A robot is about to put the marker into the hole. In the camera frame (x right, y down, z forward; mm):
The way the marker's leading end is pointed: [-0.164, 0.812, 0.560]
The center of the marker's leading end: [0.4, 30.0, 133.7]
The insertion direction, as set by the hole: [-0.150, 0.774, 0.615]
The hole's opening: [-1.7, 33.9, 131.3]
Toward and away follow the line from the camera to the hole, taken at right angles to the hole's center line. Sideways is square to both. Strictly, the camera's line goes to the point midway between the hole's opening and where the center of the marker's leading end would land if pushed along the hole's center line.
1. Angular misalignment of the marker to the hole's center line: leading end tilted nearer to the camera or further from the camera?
Nearer
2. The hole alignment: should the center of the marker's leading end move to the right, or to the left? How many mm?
1.1 mm left
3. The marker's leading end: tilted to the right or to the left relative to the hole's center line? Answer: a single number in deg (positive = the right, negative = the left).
0
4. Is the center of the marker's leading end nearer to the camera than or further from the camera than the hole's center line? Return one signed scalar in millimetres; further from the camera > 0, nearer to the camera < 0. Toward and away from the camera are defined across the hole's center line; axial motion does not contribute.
4.6
